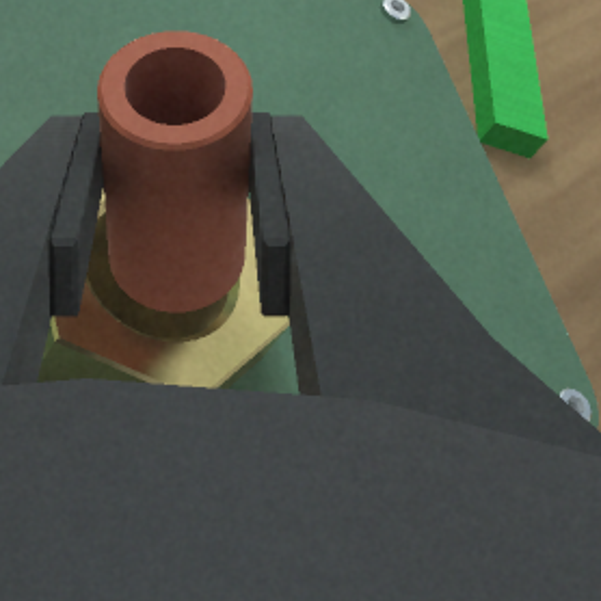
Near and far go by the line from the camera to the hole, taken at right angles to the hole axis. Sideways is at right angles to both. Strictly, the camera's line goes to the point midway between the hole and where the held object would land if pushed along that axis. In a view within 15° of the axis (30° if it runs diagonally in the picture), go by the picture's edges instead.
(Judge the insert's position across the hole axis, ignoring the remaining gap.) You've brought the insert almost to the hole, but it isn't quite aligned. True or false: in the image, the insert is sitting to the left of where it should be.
False
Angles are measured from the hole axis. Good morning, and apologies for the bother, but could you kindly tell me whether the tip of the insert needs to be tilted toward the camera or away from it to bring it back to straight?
Toward
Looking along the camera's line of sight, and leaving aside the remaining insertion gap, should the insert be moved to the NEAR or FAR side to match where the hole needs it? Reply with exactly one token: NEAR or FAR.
FAR
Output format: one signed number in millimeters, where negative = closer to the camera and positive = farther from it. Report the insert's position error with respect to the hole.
-0.8
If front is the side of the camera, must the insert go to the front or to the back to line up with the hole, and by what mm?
To the back, 0.8 mm.
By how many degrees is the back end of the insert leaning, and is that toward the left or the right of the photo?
19.5°, toward the left.
